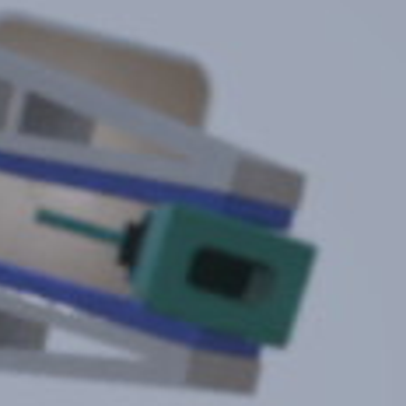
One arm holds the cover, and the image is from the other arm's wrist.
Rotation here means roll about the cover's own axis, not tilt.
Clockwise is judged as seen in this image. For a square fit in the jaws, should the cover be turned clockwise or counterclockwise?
Counterclockwise
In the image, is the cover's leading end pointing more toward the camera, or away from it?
Toward
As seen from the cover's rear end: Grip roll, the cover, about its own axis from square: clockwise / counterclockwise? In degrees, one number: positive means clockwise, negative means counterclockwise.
-4
